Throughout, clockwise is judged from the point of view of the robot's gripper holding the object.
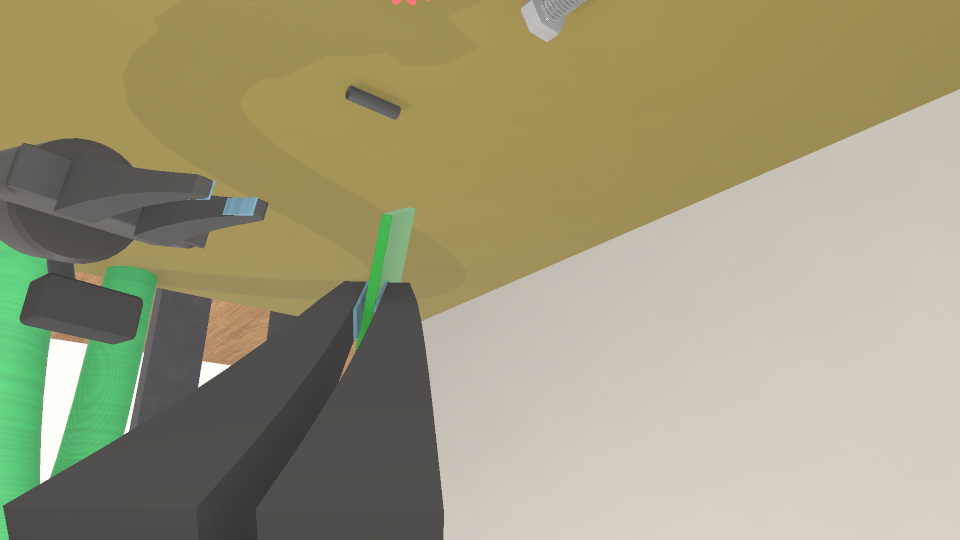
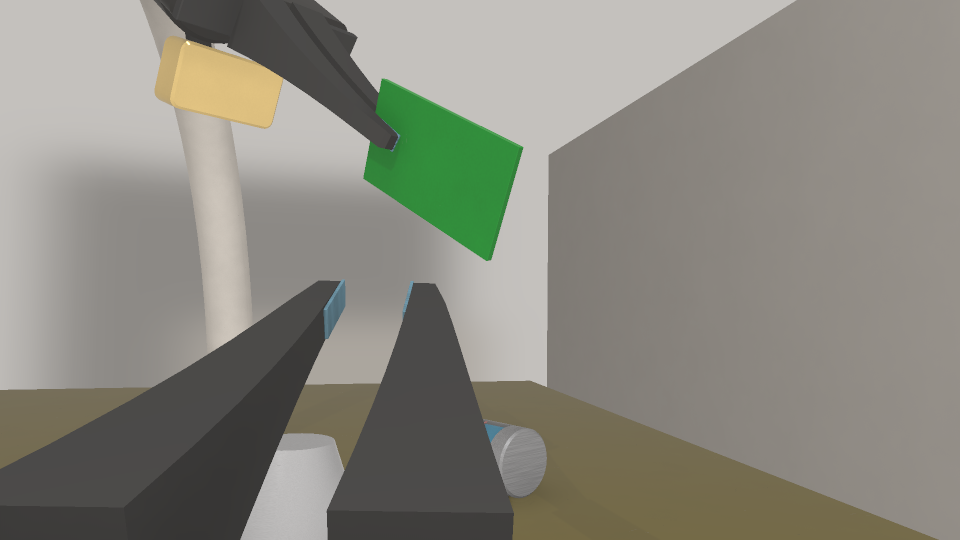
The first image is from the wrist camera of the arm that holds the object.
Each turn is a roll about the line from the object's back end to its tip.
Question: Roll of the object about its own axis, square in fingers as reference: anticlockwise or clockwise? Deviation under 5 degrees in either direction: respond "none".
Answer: Clockwise
